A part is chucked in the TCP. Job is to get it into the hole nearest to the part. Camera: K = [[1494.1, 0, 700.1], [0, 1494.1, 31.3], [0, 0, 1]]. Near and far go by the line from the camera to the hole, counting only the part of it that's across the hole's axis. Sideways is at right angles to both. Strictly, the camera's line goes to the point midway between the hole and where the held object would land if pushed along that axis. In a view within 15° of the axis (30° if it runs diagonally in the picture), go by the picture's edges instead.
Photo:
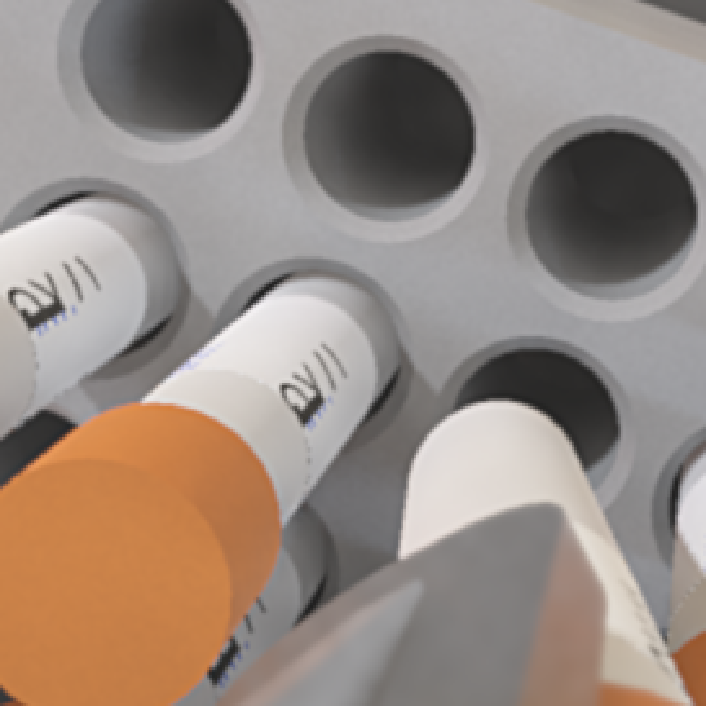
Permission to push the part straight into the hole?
No. Tilt the part's rear end 6 degrees left and 14 degrees away from the camera, pivoting on its tip. Shift the part 2 mm right. Then slide it straight in.
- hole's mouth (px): (532, 436)
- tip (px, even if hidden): (495, 487)
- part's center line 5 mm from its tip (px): (496, 496)
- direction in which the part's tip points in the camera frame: [-0.17, 0.10, 0.98]
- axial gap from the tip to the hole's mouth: 20 mm
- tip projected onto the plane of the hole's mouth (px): (520, 424)
